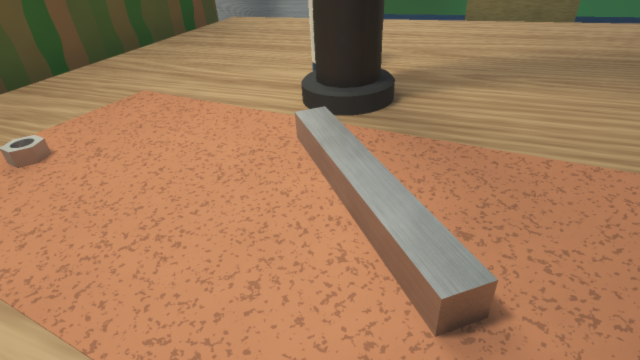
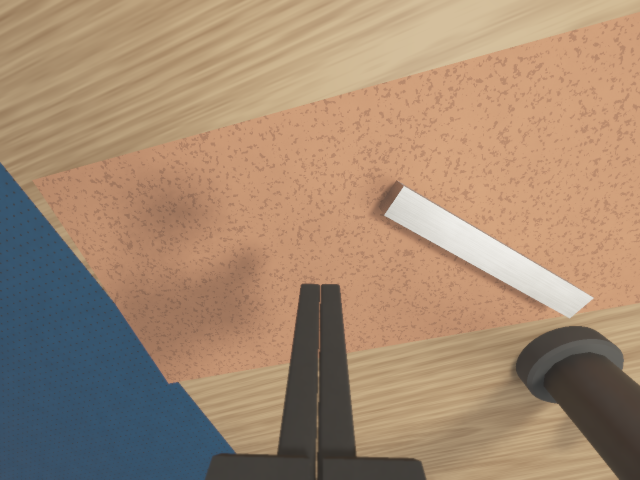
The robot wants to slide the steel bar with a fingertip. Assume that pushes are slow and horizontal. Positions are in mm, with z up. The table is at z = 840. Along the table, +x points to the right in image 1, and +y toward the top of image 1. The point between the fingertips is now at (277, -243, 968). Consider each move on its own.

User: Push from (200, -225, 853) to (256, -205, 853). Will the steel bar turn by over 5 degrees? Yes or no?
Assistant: Yes

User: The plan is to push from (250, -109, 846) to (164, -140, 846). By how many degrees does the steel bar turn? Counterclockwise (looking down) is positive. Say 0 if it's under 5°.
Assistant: -31

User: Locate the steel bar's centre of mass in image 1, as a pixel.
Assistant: (361, 183)

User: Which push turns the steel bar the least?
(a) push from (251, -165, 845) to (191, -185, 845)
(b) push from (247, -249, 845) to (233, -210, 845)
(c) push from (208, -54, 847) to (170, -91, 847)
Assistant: (b)

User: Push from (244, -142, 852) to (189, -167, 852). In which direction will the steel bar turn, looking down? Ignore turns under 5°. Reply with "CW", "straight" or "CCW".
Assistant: CW

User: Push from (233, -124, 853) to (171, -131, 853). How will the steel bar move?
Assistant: It slides, and turns clockwise by about 25° (seen from above).

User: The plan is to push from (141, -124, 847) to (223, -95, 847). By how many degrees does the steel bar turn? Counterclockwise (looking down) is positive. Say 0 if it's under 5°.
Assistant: -33

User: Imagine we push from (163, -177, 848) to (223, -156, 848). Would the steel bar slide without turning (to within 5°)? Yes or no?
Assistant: No

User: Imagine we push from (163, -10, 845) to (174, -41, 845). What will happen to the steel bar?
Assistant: It slides along with almost no turn.
